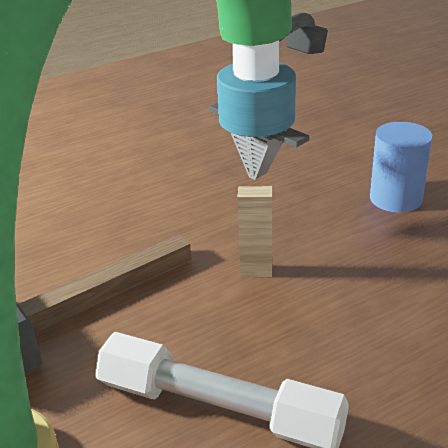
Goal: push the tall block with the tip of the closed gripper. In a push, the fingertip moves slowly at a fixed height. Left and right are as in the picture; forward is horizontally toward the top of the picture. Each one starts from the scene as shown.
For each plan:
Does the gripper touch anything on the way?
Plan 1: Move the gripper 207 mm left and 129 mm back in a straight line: No
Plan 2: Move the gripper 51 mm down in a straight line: No
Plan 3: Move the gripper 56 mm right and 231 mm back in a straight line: Yes
